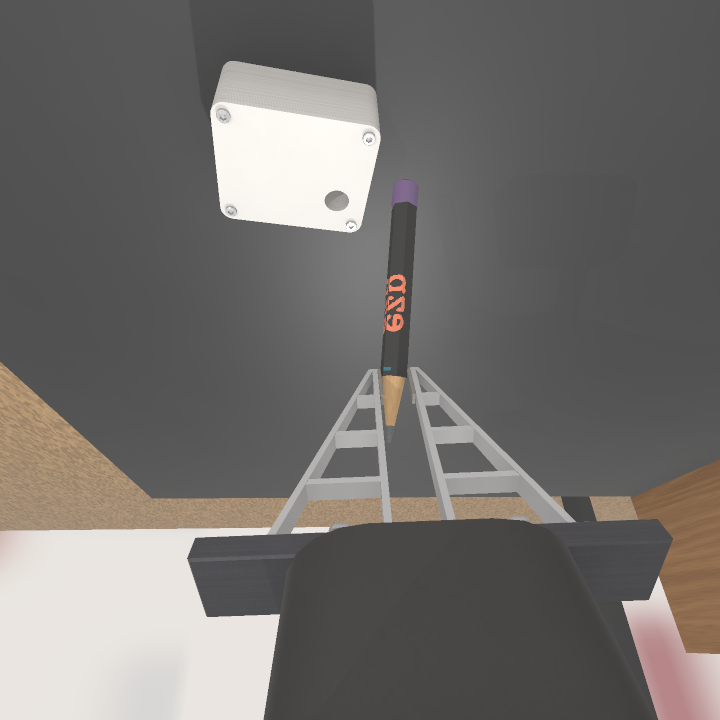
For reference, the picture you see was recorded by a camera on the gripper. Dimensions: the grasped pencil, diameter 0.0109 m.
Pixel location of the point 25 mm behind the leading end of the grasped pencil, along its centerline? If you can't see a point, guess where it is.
[402, 239]

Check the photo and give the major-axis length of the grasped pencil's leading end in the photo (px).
21

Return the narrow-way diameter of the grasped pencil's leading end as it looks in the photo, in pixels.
12

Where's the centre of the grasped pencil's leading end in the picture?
[405, 185]

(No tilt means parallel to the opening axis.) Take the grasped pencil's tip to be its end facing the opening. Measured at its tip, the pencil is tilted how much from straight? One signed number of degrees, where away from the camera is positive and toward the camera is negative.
-20.5°

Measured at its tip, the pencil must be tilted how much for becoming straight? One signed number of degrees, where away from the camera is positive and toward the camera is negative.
+20.5°

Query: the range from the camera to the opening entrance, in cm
24.2 cm

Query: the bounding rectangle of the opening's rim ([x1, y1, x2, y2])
[324, 190, 349, 211]

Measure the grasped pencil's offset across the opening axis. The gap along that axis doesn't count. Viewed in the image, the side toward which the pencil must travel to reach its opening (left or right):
Left

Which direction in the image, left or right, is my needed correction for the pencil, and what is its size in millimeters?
Left, 32.7 mm

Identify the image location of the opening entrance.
[336, 201]

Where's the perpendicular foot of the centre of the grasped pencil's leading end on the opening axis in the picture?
[337, 242]

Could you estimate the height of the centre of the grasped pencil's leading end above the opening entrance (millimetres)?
30.9

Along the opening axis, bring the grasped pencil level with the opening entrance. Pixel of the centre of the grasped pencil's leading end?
[399, 143]

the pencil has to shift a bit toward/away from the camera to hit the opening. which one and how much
away, 28.8 mm

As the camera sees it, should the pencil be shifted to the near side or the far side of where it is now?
the far side

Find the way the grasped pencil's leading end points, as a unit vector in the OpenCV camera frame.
[0.08, -0.98, 0.20]
